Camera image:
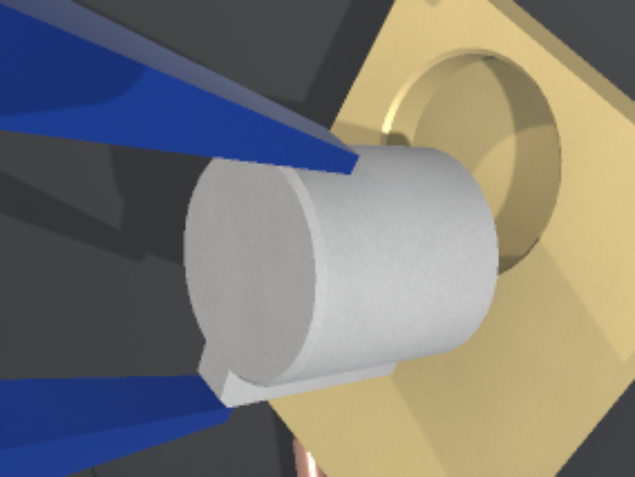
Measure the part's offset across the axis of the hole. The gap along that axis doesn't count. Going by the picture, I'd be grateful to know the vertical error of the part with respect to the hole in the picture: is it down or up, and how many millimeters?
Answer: Down, 16.5 mm
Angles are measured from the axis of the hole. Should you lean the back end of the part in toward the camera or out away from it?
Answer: toward
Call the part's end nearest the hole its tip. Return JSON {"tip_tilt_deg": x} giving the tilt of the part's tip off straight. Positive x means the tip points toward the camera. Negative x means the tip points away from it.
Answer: {"tip_tilt_deg": 7}
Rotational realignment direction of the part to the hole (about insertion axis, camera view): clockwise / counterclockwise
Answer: clockwise
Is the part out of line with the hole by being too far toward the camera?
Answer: No
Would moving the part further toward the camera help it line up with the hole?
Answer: Yes
